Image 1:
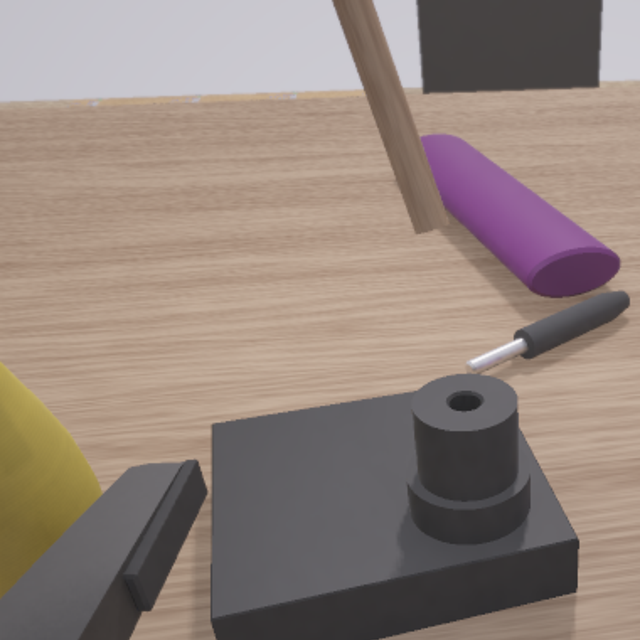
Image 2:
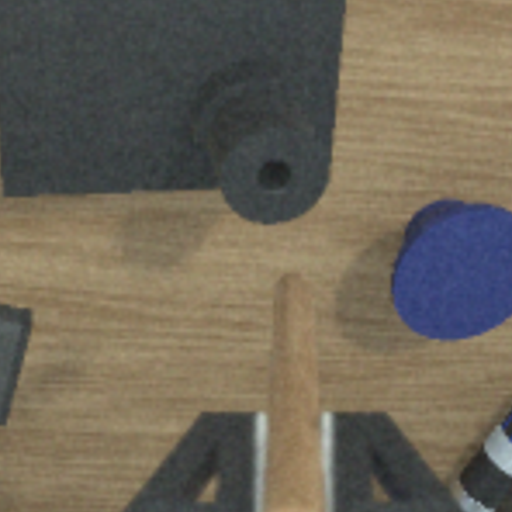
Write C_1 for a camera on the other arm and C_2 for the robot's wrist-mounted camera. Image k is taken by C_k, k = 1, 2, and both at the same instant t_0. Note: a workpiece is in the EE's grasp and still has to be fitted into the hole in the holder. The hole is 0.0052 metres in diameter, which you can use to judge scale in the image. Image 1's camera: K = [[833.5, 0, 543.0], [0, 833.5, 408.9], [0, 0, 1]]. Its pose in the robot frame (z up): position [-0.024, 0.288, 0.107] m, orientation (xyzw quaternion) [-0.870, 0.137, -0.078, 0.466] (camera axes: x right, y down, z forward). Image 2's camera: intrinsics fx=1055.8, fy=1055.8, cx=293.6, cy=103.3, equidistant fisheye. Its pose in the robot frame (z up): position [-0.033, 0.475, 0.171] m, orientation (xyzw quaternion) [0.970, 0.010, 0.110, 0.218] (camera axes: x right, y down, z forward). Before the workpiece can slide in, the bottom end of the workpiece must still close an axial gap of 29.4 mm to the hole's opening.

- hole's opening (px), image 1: [465, 400]
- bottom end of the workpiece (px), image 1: [432, 228]
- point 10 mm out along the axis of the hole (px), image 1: [462, 346]
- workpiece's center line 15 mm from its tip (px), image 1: [394, 119]
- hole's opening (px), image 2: [275, 176]
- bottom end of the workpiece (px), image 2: [294, 290]
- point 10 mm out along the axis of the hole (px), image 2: [288, 210]
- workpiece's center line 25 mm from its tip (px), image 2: [294, 357]
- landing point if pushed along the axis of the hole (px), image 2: [253, 179]
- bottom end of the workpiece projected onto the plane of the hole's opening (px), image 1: [444, 404]

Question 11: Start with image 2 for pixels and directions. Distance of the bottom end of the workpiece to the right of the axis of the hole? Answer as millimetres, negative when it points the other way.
-3

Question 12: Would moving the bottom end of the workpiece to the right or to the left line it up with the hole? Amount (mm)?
right, 3 mm

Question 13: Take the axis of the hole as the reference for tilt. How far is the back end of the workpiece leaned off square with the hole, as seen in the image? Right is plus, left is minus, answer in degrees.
-5.2°

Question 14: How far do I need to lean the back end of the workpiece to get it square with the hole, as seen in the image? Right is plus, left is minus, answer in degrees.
5.2°

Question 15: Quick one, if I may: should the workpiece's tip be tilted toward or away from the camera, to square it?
Toward

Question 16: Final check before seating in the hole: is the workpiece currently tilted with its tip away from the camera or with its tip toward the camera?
It is tilted with its tip 21.9° away from the camera.

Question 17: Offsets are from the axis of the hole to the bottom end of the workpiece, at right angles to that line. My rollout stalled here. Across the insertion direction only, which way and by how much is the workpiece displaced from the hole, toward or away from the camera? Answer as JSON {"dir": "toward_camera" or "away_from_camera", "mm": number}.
{"dir": "toward_camera", "mm": 1}

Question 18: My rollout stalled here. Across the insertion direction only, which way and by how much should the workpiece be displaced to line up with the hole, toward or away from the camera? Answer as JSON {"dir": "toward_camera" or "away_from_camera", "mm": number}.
{"dir": "away_from_camera", "mm": 1}

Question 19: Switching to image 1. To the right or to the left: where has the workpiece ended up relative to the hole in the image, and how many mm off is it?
To the left, 3 mm

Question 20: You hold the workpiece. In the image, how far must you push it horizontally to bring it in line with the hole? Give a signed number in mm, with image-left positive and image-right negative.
-3 mm
